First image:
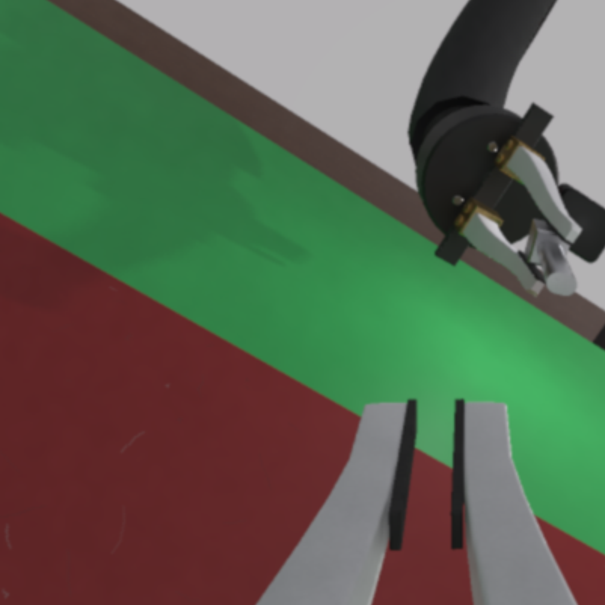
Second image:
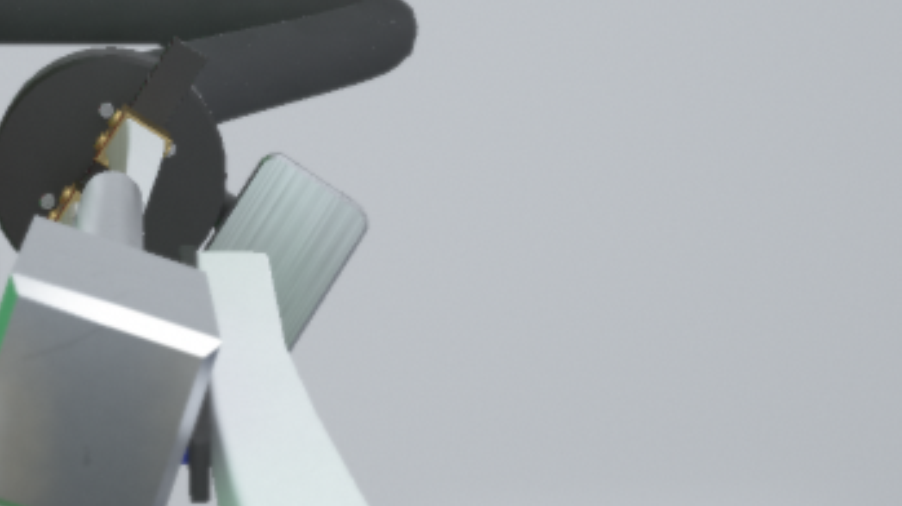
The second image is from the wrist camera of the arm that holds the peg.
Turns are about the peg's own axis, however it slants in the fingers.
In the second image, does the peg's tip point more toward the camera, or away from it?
Away
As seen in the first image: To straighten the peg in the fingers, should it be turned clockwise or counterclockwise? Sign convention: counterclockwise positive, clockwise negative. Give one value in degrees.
-19
